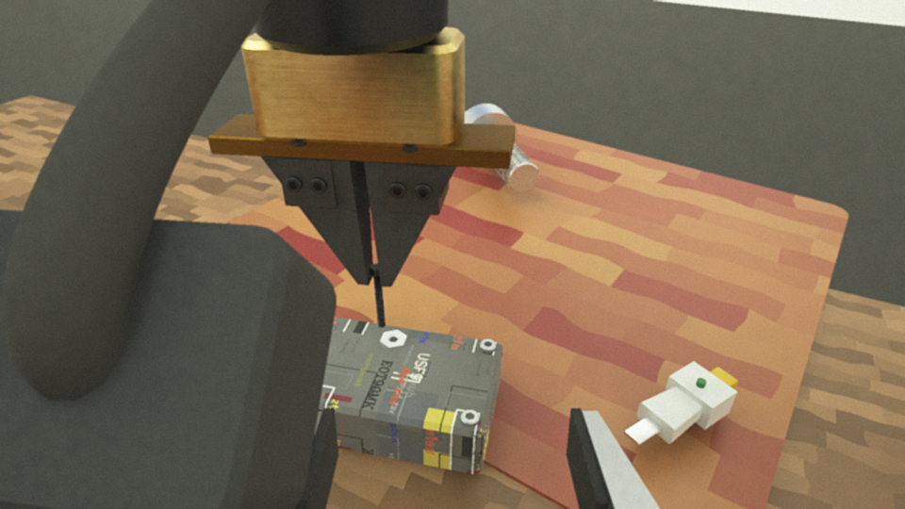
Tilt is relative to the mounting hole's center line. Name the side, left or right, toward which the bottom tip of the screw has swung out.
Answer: right
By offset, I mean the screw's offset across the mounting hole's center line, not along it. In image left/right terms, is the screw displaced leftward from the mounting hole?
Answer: Yes
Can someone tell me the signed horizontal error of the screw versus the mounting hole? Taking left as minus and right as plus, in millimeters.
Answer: -4.1 mm
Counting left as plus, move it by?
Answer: -4.1 mm
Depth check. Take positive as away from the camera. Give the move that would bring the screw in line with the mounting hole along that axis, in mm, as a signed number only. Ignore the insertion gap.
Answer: -1.5
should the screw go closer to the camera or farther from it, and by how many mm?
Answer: closer to the camera, 1.5 mm
